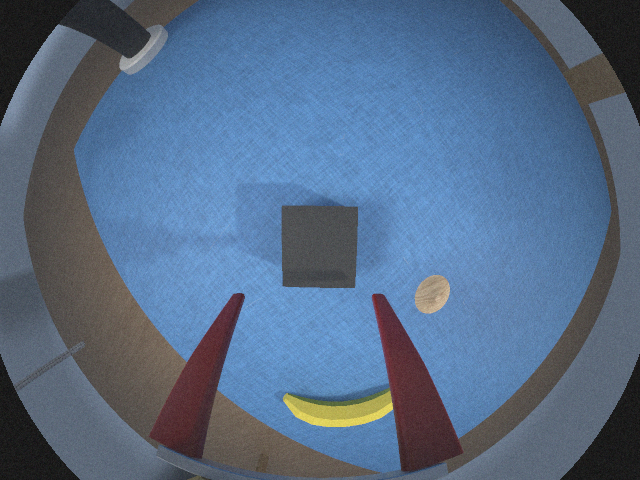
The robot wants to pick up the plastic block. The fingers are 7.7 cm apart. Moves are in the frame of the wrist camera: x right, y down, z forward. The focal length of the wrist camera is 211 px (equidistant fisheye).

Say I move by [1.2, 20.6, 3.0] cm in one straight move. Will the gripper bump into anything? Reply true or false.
false

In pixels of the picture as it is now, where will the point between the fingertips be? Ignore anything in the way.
[323, 453]
